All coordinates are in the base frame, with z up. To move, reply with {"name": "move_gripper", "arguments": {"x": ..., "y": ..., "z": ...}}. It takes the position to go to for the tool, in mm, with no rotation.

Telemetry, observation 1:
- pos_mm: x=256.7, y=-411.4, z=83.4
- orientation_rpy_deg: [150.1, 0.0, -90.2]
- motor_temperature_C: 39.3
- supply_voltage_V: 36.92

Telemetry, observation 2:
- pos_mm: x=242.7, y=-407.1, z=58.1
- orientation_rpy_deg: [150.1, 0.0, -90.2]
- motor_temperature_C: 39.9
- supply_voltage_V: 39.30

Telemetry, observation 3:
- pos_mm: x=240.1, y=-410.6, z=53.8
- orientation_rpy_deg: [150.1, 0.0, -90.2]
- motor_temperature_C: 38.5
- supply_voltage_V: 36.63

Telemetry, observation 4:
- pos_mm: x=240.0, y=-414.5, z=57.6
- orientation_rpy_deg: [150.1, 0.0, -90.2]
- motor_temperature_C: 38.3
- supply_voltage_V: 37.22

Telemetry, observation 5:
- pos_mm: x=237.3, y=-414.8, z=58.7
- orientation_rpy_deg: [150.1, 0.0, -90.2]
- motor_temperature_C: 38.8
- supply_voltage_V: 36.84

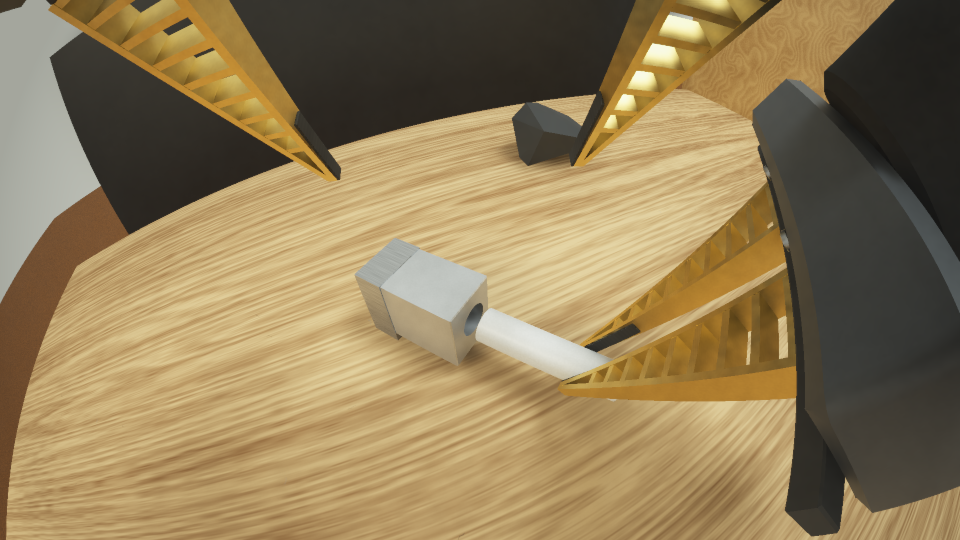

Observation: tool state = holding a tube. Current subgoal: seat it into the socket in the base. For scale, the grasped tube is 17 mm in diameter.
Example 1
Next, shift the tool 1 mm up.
{"name": "move_gripper", "arguments": {"x": 237.3, "y": -414.8, "z": 59.7}}
